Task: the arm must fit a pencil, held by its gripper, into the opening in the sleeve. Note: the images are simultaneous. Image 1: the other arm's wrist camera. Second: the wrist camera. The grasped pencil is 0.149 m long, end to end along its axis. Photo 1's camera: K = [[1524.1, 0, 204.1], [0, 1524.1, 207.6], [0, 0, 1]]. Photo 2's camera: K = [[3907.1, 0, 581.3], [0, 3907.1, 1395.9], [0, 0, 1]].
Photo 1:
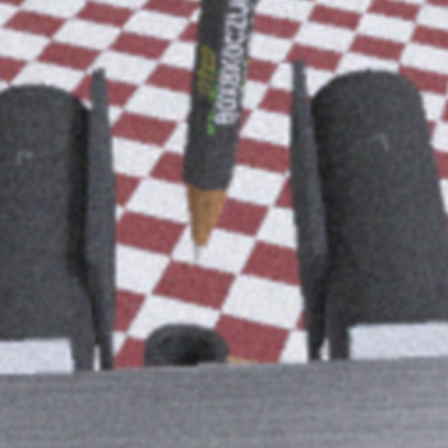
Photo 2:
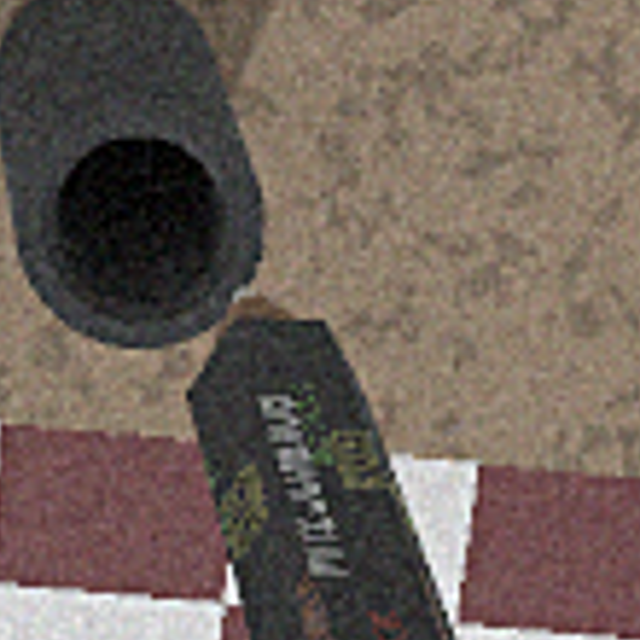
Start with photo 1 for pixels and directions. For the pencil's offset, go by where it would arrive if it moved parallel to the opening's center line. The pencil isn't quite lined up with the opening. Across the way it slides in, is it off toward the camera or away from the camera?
away
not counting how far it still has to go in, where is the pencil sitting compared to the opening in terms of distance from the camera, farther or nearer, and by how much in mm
farther, 5 mm
